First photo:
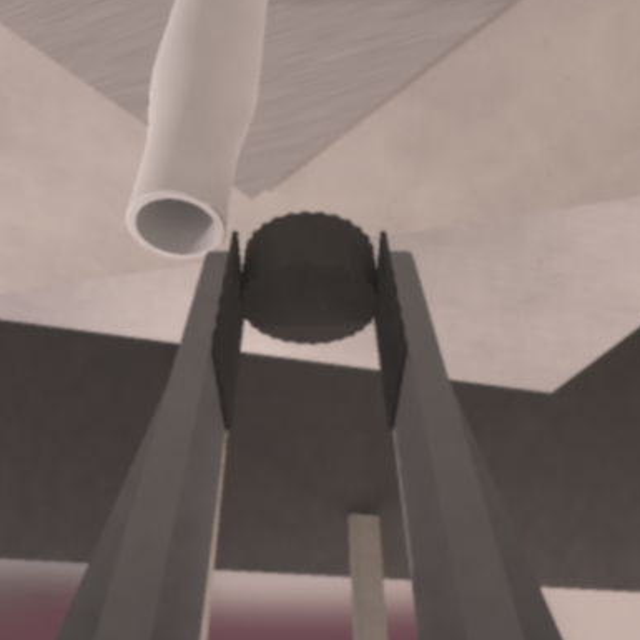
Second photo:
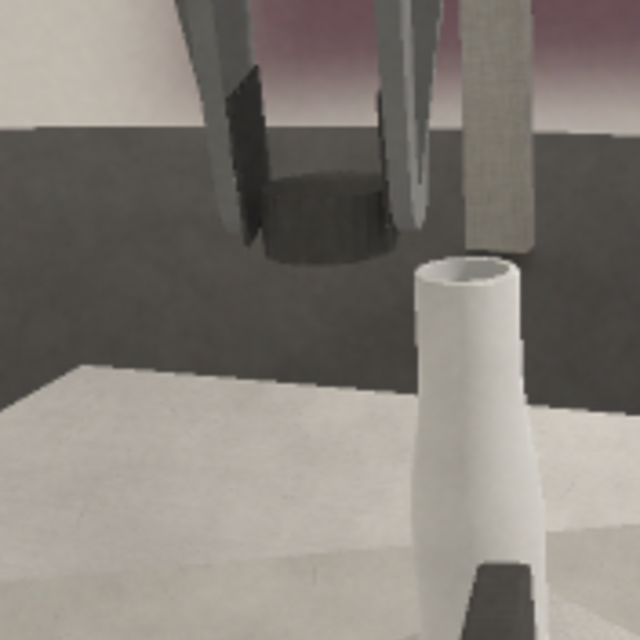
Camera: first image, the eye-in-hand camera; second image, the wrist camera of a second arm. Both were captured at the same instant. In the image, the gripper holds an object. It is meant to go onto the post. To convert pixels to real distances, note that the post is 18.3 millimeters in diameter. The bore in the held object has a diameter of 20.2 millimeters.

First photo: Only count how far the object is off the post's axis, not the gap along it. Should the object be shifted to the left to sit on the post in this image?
Yes
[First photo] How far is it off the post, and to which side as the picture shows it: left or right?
25 mm to the right
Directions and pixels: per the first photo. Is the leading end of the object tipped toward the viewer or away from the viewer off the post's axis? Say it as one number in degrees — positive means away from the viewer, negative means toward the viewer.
0
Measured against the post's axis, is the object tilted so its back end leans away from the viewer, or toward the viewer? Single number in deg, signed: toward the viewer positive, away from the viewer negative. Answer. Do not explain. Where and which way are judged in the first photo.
0
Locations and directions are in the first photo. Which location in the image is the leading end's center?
(309, 257)
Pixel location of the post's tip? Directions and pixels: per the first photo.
(176, 228)
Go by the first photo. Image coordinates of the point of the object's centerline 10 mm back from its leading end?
(309, 300)
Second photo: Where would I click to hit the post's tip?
(466, 269)
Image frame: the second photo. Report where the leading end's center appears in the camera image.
(331, 248)
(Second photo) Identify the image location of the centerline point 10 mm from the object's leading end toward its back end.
(329, 193)
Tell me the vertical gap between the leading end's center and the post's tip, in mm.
3 mm
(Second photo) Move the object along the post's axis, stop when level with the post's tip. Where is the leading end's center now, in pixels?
(332, 264)
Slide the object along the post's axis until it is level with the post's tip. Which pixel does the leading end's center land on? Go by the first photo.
(309, 245)
